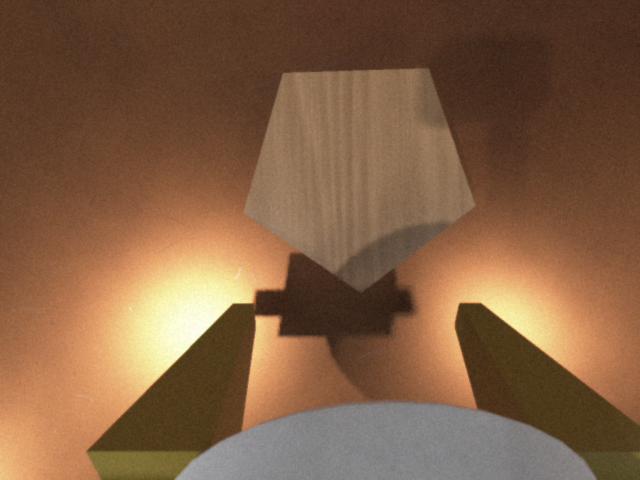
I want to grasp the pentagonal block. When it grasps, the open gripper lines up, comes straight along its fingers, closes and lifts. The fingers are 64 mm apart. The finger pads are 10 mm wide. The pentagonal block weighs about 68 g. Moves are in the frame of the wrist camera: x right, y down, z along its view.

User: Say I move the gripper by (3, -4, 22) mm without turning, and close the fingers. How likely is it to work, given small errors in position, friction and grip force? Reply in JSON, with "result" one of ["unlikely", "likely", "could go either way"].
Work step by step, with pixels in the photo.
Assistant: Open fingertips: (273, 294) and (446, 293)
Their height above the table: 19 mm
Way in: clear.
The fingers overlap it by 5 mm from their tips.
They only catch its edge, so the first finger pushes it aside.
Answer: {"result": "unlikely"}

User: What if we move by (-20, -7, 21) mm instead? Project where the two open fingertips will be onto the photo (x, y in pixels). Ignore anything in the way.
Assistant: (210, 284) and (383, 284)

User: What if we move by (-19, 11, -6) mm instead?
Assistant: (190, 353) and (402, 353)
